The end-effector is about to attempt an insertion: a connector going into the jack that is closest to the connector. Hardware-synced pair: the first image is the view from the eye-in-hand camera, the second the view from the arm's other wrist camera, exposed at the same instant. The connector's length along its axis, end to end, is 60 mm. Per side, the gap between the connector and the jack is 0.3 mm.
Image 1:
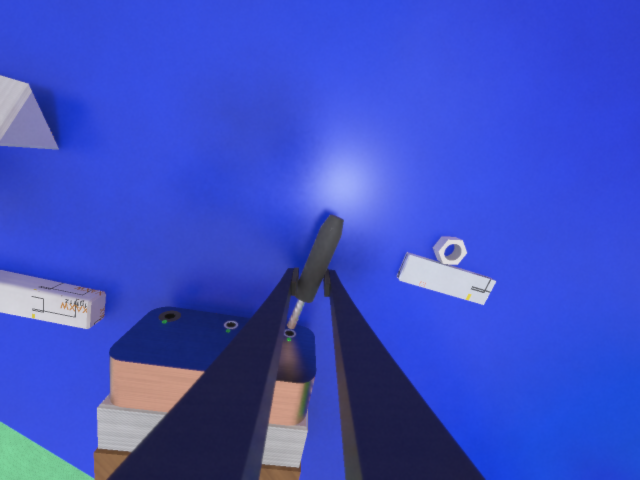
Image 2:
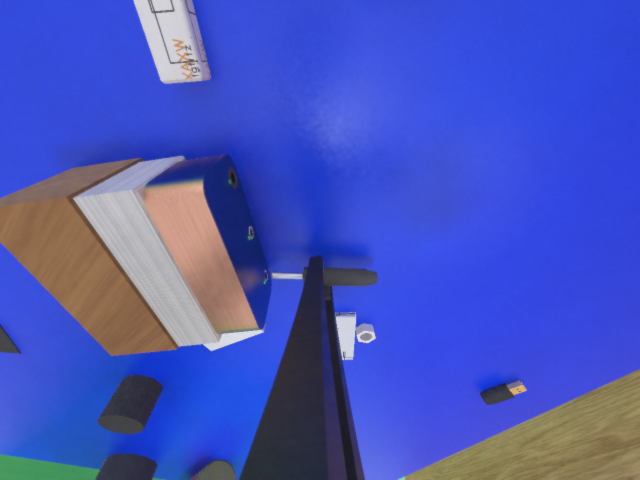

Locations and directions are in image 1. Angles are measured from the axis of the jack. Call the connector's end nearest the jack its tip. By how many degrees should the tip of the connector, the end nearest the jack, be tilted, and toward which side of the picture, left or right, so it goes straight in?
11° to the right
